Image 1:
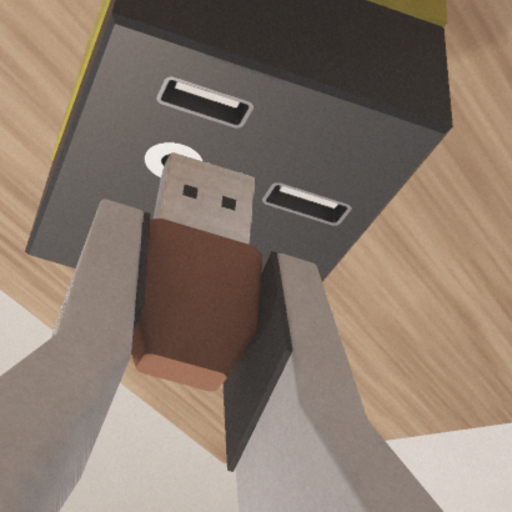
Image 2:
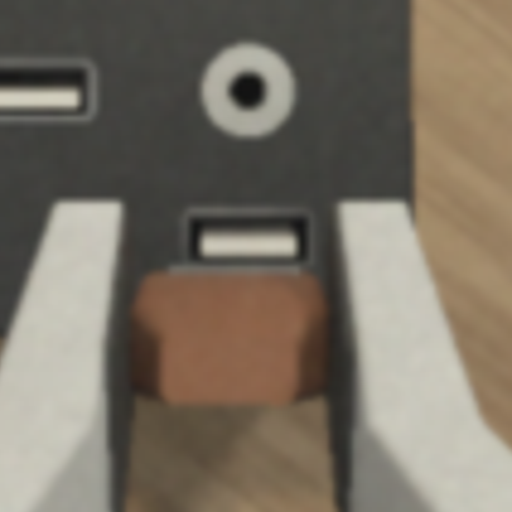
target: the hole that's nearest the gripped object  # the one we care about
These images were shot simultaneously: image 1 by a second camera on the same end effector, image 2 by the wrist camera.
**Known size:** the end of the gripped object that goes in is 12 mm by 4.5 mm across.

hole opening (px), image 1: (204, 102)
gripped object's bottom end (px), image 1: (208, 173)
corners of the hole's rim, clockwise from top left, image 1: (169, 78), (250, 105), (238, 126), (159, 100)
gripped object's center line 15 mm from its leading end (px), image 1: (195, 267)
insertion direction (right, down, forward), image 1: [0.14, -0.69, 0.71]
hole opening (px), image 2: (248, 238)
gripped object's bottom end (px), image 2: (232, 289)
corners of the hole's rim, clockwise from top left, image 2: (187, 213), (308, 213), (309, 263), (187, 263)
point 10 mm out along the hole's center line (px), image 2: (249, 255)
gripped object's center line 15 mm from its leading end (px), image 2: (230, 326)
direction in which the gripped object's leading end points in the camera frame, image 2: [0.01, 0.04, 1.00]
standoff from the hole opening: 14.5 mm
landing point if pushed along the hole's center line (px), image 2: (232, 261)
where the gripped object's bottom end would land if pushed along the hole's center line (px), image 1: (220, 96)
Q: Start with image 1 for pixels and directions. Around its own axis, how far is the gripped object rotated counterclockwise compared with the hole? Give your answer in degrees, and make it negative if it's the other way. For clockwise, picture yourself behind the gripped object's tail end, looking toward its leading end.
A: 0
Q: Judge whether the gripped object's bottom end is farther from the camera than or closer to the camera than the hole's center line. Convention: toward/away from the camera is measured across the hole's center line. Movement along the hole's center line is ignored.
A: closer
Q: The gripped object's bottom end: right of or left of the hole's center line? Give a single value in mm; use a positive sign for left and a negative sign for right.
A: -2.1
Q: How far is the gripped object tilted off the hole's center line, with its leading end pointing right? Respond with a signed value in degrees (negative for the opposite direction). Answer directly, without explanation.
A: -1
